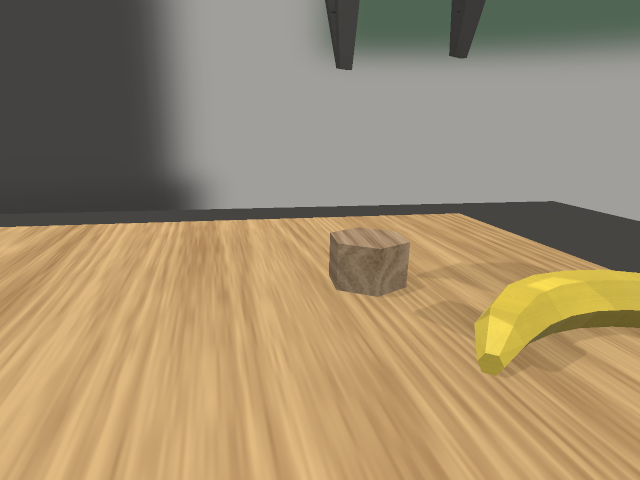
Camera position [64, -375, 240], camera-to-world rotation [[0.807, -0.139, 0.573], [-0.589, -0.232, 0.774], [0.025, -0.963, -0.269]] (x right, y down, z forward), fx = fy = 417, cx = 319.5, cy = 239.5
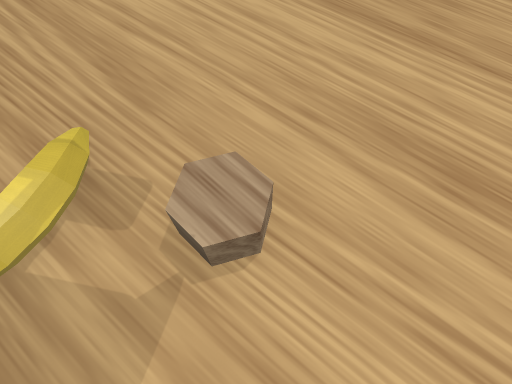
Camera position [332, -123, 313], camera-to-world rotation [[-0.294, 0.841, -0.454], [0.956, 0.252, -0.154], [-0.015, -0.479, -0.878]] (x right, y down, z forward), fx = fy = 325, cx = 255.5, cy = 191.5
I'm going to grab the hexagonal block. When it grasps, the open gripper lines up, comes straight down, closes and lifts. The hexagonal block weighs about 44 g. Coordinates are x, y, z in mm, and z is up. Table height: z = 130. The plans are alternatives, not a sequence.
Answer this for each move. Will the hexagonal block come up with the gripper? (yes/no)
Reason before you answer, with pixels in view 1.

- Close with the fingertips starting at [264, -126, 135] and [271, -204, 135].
Open fingertips: [333, 258] and [414, 288]
Their height above the table: 5 mm
Way in: clear.
The fingers overlap it by 28 mm from their tips.
Width at the pads: 50 mm
Once gripped, the pads press on it head-on.
Weight: about 44 g
Center of mass: [367, 259], 6 mm horizontally from the middle of where it's gripped
The pads can hold that.
Answer: yes

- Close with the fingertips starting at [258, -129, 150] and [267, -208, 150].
Open fingertips: [331, 243] and [415, 270]
Their height above the table: 20 mm
Way in: clear.
The fingers overlap it by 13 mm from their tips.
Width at the pads: 50 mm
Once gripped, the pads press on it head-on.
Weight: about 44 g
Center of mass: [367, 259], 0 mm horizontally from the middle of where it's gripped
The pads can hold that.
Answer: yes
